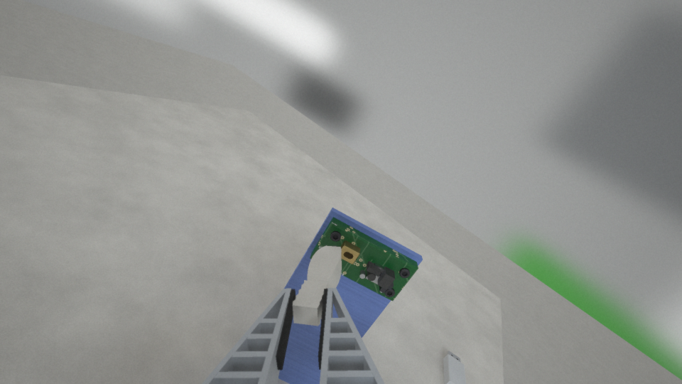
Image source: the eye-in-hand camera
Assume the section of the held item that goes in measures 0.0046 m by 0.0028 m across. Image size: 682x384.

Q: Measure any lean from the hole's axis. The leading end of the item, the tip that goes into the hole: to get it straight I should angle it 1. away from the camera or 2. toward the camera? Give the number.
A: 2
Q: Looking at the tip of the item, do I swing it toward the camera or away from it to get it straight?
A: Toward
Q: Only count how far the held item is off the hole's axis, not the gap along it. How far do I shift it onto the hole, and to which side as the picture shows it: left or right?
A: 7.3 mm to the right
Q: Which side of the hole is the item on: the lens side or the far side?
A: the lens side
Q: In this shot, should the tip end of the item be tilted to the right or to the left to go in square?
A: It should be tilted to the left.
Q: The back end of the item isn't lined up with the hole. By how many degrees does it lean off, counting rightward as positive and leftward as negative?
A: -6.2°
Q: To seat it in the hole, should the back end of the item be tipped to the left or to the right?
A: right
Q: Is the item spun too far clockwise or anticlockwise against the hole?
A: anticlockwise
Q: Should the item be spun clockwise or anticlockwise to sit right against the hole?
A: clockwise
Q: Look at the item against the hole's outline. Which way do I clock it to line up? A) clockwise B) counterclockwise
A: A
